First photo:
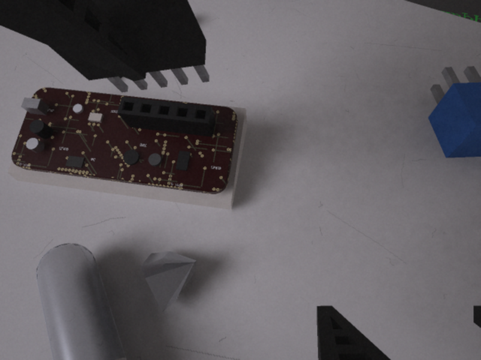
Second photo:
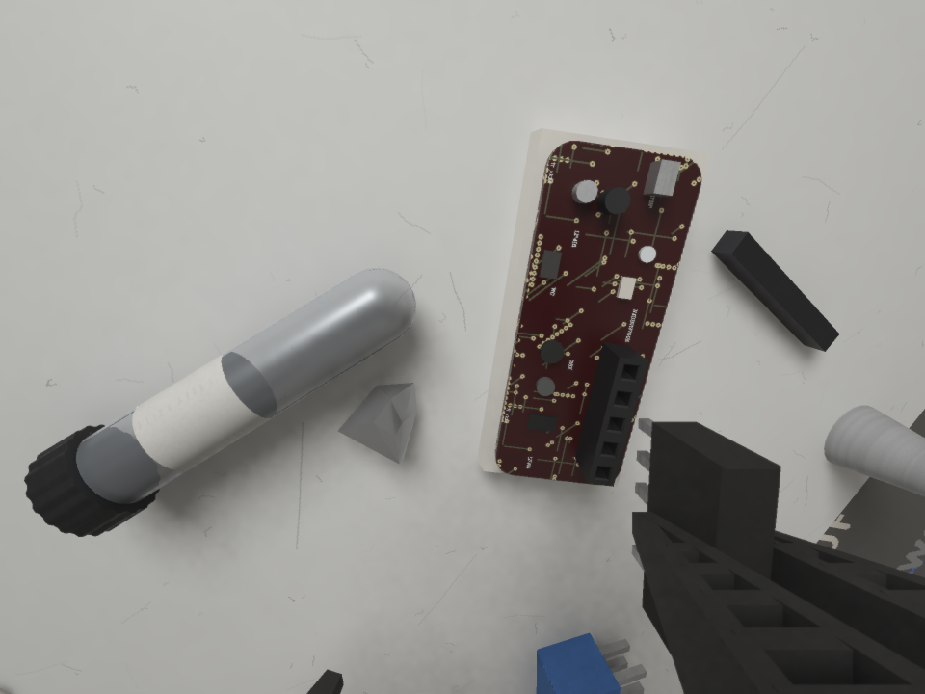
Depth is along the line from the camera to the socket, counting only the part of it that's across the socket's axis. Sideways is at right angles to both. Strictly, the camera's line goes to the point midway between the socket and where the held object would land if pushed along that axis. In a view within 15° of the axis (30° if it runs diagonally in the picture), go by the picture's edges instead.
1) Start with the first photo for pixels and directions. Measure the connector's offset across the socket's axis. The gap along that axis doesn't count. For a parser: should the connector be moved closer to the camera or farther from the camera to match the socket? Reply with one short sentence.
It should be moved farther from the camera.
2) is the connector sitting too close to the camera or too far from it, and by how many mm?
too close to the camera, 4 mm
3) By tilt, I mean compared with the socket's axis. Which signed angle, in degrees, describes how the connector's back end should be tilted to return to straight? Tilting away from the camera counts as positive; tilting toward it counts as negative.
-6°
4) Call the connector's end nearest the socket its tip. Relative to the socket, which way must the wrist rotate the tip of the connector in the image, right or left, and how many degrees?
Left, 9 degrees
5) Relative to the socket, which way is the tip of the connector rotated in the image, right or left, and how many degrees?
Right, 9 degrees
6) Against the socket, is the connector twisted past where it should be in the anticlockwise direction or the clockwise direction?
anticlockwise
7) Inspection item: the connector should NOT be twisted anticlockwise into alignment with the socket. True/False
True
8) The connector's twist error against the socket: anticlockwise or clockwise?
The twist error is anticlockwise.
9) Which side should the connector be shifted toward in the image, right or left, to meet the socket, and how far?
Left, 5 mm
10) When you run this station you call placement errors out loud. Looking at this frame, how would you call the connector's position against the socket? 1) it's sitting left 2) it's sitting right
2
